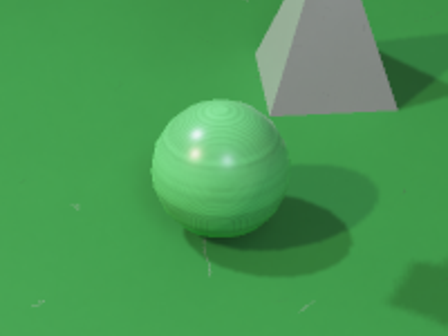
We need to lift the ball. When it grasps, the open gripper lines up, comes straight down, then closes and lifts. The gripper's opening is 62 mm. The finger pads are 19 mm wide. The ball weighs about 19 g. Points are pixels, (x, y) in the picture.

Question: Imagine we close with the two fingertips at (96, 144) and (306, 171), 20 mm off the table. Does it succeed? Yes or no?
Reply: Yes
